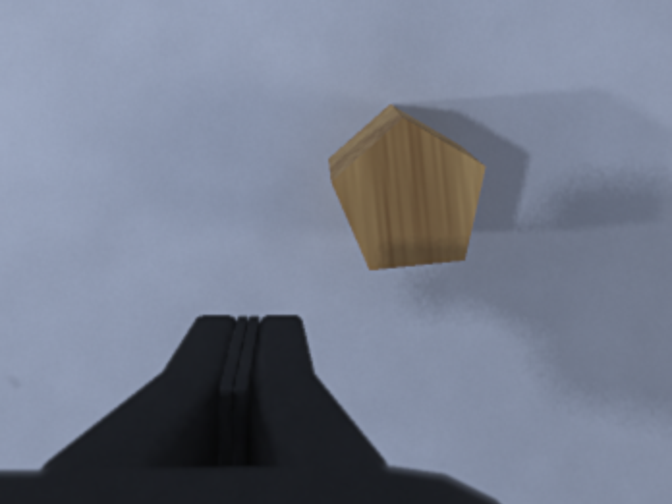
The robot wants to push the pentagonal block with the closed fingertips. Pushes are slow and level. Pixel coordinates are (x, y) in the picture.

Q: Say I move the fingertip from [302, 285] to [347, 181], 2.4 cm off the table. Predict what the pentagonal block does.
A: It slides, and turns clockwise by about 25° (seen from above).

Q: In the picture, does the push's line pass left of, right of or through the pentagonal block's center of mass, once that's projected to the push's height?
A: Left of it
